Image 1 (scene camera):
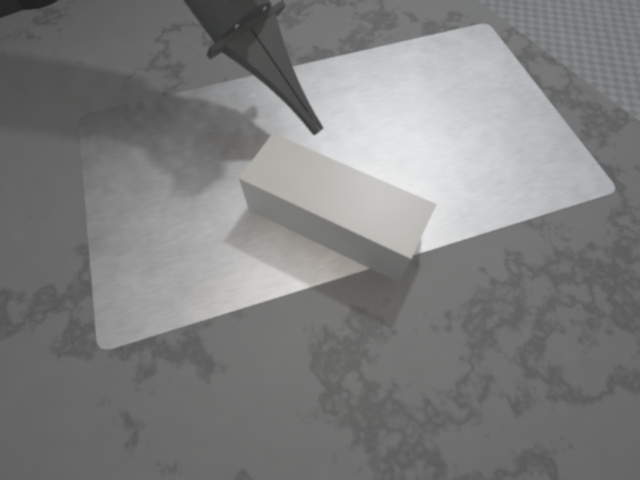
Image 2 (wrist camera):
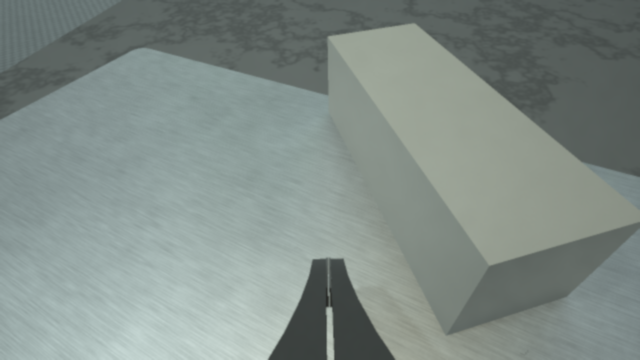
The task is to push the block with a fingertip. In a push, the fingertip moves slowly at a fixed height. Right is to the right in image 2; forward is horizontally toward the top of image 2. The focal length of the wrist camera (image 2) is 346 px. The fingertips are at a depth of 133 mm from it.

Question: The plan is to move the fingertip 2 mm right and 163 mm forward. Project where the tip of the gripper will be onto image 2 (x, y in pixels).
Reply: [327, 62]

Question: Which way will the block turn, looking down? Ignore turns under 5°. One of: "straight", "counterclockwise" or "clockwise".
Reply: straight

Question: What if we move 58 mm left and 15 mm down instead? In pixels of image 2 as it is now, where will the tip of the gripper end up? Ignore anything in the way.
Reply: [190, 286]

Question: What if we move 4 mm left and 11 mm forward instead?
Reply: [317, 242]

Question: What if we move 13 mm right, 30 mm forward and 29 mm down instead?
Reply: [353, 242]

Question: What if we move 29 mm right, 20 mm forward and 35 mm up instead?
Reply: [407, 163]

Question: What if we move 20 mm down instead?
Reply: [328, 290]

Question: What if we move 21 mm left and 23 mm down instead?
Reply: [281, 293]
